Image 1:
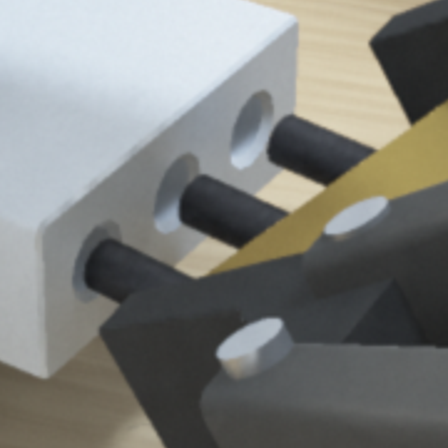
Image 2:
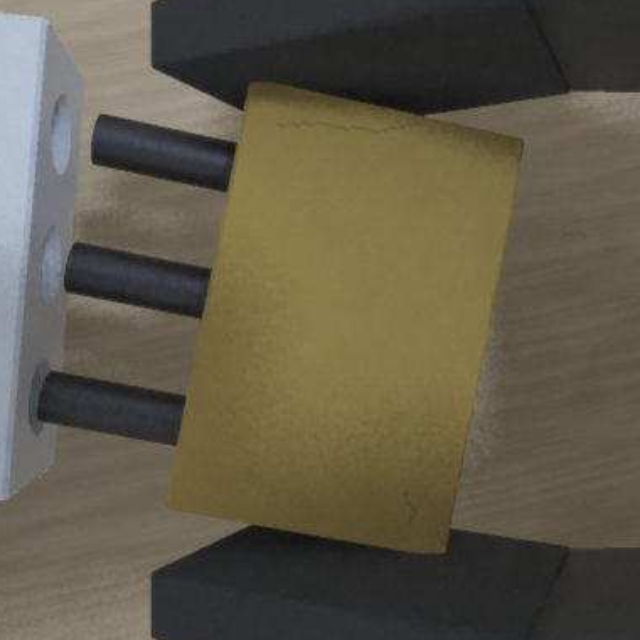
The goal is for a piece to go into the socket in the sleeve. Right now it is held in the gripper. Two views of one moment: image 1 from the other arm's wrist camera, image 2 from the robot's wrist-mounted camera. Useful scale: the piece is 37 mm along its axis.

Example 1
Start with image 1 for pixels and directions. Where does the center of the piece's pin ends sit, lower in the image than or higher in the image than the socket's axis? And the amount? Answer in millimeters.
0 mm
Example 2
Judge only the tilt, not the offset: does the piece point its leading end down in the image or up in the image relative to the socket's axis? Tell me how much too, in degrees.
4° up
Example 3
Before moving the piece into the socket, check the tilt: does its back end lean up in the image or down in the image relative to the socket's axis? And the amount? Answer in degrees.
4° down
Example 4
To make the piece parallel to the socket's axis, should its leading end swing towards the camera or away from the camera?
Towards
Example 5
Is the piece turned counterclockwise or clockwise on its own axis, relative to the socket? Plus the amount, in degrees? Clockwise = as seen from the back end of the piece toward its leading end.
1° counterclockwise
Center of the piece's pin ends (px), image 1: (195, 200)
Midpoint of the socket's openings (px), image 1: (177, 193)
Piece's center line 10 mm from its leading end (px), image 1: (288, 242)
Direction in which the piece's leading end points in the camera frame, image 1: [-0.72, -0.40, 0.57]
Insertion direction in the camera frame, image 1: [-0.79, -0.35, 0.50]
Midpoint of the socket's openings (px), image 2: (51, 265)
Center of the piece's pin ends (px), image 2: (71, 267)
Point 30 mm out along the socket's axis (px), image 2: (374, 291)
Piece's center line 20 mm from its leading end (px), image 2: (285, 309)
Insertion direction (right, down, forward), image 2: [-0.99, -0.08, -0.09]
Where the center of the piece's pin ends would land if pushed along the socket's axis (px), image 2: (51, 265)
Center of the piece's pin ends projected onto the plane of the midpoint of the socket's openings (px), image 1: (177, 193)
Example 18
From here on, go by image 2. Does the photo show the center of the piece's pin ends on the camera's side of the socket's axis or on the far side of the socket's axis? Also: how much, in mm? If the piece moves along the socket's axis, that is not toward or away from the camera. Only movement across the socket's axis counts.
0 mm
